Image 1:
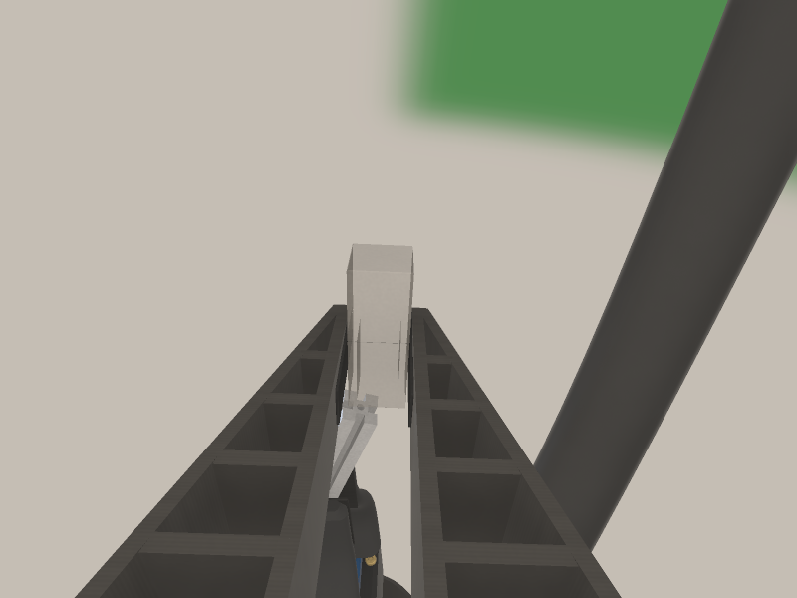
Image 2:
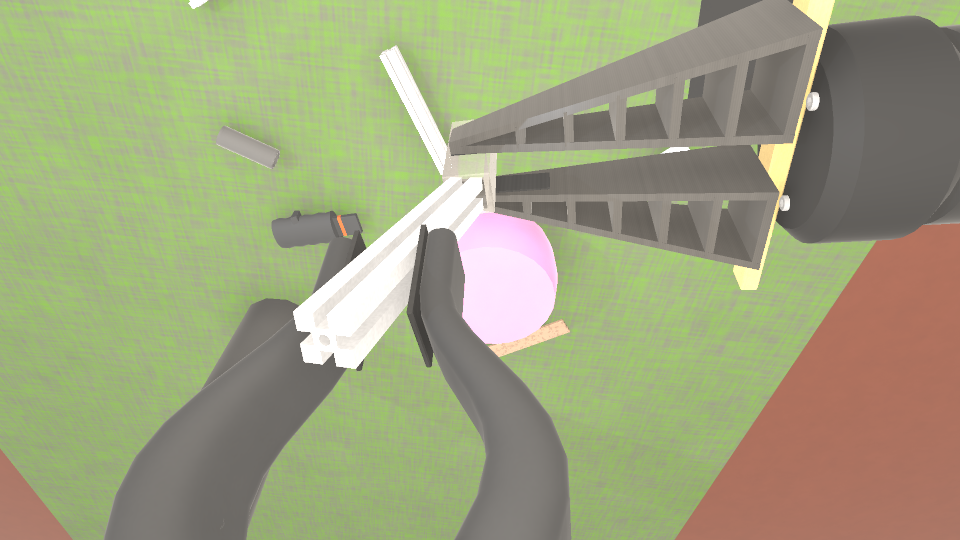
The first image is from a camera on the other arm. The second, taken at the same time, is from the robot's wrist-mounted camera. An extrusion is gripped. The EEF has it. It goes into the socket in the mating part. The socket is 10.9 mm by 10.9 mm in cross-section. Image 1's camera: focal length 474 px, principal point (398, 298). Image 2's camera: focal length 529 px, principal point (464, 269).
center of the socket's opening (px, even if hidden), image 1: (378, 389)
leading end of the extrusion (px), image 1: (360, 406)
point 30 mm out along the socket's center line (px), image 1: (376, 463)
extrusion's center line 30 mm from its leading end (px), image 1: (335, 459)
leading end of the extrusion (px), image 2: (466, 193)
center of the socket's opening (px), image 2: (468, 195)
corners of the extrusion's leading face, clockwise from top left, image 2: (450, 177), (481, 177), (483, 209), (452, 208)
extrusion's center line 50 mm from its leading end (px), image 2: (405, 257)
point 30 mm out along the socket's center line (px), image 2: (462, 254)
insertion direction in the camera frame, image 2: [0.06, -0.65, 0.76]
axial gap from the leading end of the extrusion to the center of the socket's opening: 6 mm
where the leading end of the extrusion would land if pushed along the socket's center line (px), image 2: (468, 182)
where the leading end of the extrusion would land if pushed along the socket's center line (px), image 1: (360, 389)
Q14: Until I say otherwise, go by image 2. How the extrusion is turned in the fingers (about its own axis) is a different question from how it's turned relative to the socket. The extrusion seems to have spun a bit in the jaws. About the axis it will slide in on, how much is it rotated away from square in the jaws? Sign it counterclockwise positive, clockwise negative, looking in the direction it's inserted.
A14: -4.2°
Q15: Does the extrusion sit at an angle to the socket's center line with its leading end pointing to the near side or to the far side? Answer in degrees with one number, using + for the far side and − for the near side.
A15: 13.8
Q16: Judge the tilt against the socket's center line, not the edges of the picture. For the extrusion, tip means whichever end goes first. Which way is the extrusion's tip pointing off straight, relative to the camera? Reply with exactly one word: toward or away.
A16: away
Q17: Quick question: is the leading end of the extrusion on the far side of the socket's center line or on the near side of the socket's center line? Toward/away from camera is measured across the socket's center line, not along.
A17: near side
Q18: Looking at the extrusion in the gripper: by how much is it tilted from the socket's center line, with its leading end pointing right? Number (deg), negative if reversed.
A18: 14.1
